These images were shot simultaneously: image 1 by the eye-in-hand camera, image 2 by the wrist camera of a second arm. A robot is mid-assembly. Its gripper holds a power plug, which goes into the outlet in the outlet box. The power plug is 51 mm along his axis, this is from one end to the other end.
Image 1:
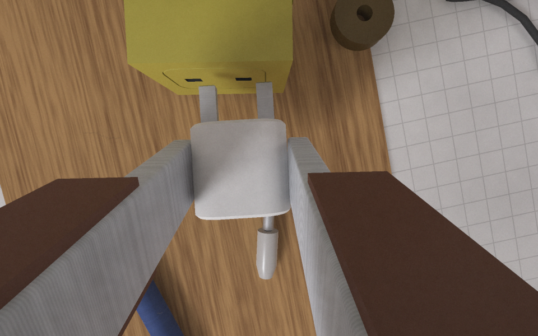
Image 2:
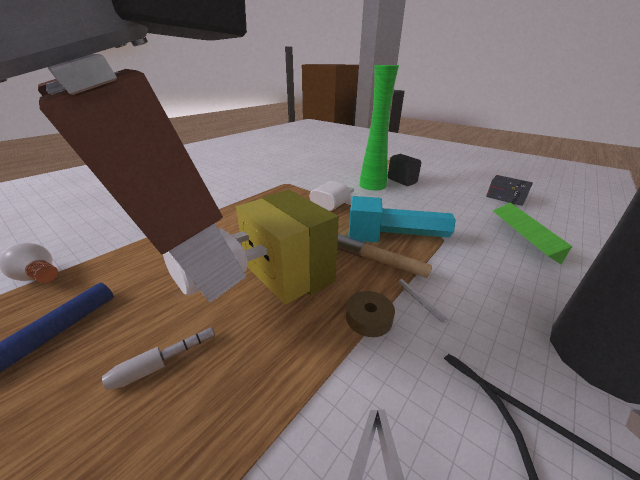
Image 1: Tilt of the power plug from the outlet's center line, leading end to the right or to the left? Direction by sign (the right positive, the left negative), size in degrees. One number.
-2

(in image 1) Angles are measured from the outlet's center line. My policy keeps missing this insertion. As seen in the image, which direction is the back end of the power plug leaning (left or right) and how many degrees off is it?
Right, 2 degrees

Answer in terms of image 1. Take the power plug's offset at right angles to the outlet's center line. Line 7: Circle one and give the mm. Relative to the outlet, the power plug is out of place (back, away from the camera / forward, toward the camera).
Forward, toward the camera, 15.0 mm

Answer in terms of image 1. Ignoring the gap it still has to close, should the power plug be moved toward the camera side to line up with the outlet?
No

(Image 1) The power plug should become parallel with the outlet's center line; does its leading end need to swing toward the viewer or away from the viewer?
Toward

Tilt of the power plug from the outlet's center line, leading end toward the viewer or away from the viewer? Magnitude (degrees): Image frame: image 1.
Away, 4°
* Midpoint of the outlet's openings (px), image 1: (218, 79)
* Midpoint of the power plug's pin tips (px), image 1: (235, 84)
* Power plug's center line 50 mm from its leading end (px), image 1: (243, 212)
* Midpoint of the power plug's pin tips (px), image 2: (255, 241)
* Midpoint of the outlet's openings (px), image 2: (258, 250)
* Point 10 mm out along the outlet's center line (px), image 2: (245, 255)
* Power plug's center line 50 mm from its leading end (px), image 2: (174, 269)
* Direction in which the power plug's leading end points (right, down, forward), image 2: [0.74, -0.30, 0.61]
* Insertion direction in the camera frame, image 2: [0.77, -0.34, 0.54]
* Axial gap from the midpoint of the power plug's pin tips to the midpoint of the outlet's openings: 5.7 mm
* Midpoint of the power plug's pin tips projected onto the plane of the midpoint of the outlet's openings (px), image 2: (263, 238)
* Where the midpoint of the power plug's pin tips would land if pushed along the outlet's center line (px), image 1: (235, 69)

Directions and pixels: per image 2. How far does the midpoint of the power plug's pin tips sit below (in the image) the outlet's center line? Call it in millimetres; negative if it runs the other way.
-6.0

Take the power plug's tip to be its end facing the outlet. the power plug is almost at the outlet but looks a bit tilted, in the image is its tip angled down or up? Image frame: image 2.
its tip is angled down.

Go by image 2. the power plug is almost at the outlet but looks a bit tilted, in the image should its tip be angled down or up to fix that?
its tip should be angled up.
